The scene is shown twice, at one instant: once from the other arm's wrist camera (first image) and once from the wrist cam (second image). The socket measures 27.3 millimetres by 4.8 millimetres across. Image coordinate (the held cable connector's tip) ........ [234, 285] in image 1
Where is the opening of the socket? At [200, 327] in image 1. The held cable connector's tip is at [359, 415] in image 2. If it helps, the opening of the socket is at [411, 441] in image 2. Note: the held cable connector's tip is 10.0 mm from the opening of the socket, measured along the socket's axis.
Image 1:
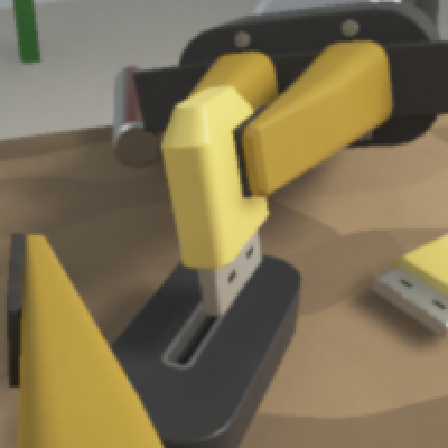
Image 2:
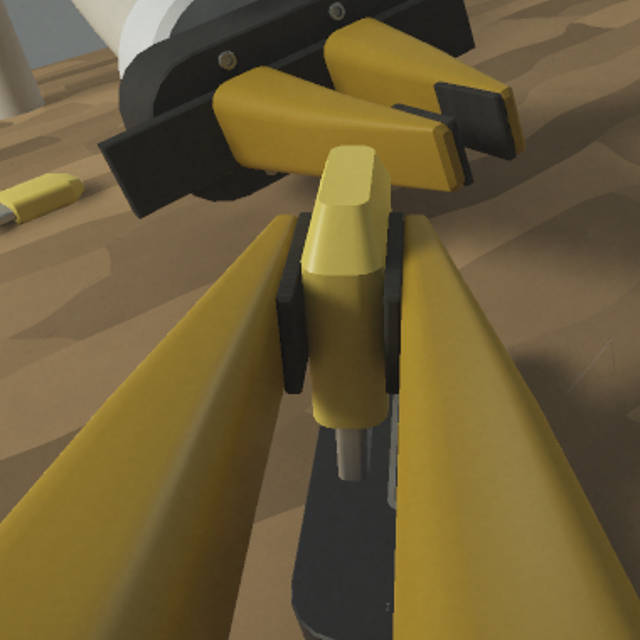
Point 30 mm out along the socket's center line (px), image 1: [202, 204]
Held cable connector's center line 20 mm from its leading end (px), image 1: [222, 197]
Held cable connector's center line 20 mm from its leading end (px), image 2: [354, 307]
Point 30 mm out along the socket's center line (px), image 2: [370, 283]
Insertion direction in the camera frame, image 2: [0.20, 0.89, 0.41]
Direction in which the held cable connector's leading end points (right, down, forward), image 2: [0.00, 0.88, 0.48]
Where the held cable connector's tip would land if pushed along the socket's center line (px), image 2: [373, 464]
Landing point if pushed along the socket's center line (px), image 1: [232, 323]
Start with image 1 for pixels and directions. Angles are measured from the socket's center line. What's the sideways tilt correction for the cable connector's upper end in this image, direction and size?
Right, 10°
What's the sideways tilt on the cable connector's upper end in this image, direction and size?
Left, 10°
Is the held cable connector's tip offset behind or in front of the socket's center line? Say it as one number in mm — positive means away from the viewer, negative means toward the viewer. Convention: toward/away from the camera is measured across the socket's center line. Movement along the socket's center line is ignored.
1.9
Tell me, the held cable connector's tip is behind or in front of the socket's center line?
Behind
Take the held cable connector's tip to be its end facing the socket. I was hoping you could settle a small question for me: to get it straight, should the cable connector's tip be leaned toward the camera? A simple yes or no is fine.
No
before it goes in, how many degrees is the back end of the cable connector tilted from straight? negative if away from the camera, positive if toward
-8°
